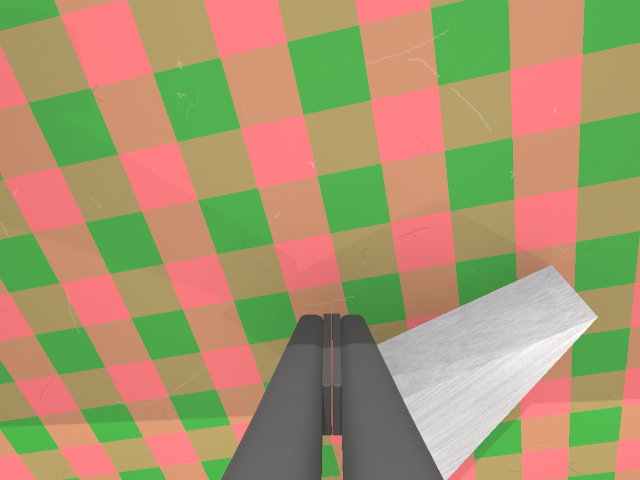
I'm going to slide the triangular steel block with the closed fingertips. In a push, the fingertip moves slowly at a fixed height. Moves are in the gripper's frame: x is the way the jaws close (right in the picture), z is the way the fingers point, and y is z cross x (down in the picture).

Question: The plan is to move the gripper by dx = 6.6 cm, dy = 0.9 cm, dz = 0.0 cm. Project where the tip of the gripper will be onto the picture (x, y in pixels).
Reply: (552, 360)

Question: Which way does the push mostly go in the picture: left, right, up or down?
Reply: right

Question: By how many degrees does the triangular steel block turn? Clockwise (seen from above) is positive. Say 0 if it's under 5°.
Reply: 32

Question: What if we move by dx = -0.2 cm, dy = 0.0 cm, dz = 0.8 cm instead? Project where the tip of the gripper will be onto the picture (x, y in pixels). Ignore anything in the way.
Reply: (325, 319)
